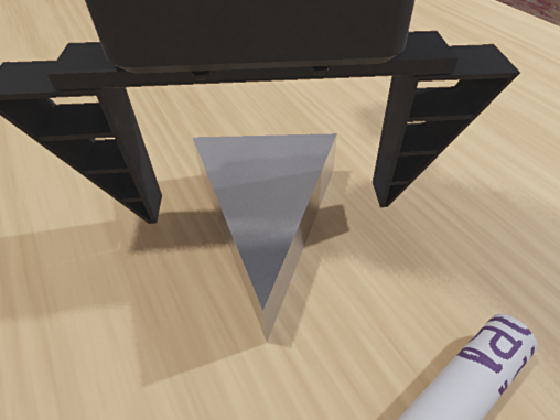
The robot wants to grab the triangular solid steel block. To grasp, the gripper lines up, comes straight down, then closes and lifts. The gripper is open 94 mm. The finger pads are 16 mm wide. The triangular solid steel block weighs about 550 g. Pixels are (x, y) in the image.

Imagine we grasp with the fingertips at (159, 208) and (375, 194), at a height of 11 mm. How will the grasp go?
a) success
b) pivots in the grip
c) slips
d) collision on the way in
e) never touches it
a
